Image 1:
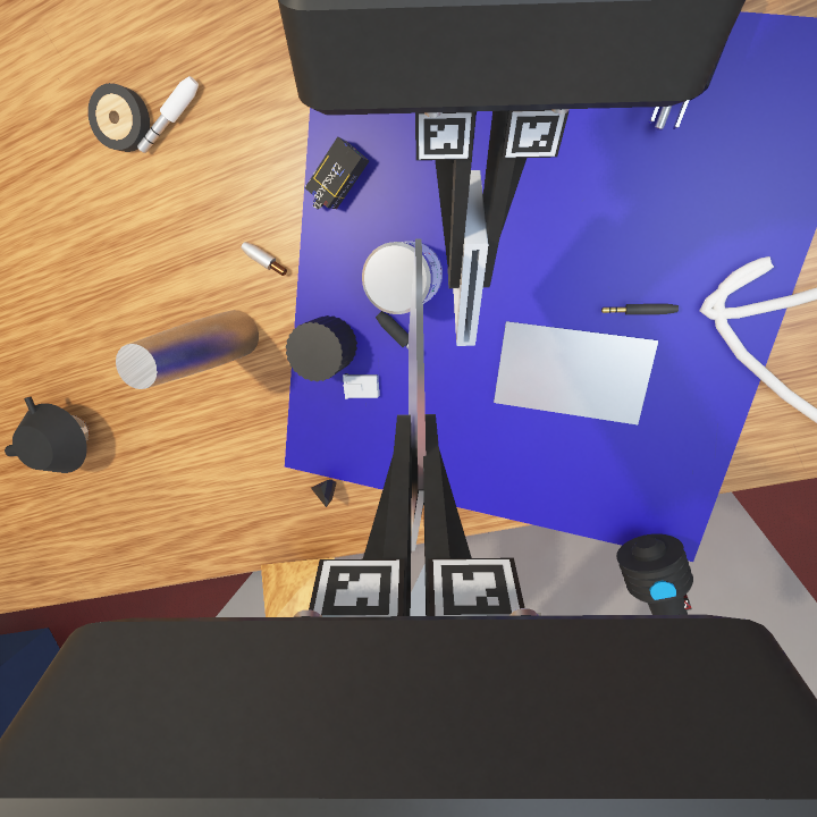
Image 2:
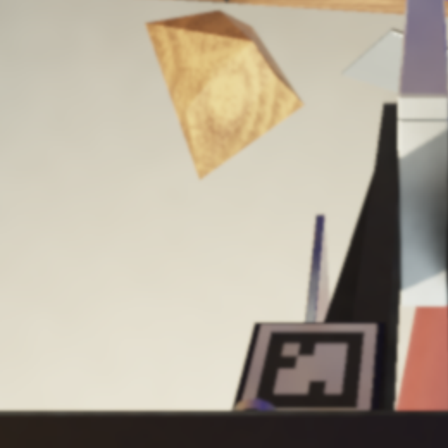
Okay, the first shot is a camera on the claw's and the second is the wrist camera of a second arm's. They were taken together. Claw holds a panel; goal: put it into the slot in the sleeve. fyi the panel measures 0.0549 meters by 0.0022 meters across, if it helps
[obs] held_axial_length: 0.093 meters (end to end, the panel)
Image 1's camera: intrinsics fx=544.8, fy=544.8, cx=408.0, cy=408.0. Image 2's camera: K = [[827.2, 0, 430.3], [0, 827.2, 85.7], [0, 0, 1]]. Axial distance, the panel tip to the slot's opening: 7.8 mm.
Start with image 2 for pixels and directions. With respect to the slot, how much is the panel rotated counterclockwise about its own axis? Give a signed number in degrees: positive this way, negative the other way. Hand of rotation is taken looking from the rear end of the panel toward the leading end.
-4
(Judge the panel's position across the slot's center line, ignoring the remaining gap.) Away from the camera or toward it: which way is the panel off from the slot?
toward
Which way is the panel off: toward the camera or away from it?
Toward the camera, 11.4 mm.
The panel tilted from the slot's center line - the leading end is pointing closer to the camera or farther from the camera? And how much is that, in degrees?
0°
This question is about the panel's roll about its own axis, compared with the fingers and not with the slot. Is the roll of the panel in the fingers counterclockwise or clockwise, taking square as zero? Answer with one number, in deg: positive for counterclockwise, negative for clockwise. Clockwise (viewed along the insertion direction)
-4
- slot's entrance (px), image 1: (470, 300)
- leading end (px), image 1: (414, 293)
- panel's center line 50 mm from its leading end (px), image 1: (415, 403)
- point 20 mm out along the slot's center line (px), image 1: (473, 338)
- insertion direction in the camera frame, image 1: [0.00, -0.86, 0.51]
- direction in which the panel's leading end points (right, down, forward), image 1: [0.00, -0.86, 0.51]
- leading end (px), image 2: (313, 284)
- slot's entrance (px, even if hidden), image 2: (425, 217)
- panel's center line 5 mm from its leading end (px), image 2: (314, 303)
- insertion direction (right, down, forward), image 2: [0.00, -0.92, -0.39]
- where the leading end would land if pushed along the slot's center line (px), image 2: (311, 252)
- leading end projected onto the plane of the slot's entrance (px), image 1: (414, 278)
